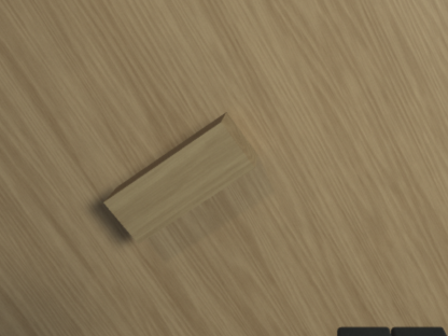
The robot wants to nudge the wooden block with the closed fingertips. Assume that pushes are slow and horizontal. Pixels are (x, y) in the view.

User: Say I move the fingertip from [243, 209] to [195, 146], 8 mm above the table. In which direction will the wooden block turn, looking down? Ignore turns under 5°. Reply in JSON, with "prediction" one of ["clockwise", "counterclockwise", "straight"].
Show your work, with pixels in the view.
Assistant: In the view, it goes mostly up.
The center of mass is at [182, 178].
The push's line passes right of the center of mass.
Pushing up, right of the center of mass, turns it counterclockwise.
Answer: {"prediction": "counterclockwise"}
